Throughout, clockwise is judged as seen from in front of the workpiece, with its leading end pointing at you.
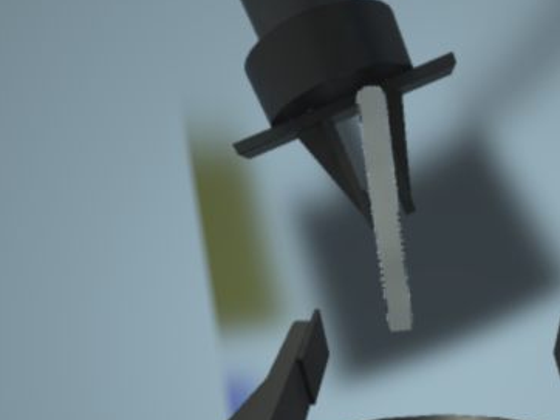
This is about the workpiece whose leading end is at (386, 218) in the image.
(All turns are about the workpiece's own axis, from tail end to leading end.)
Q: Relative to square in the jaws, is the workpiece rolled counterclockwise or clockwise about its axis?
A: Clockwise
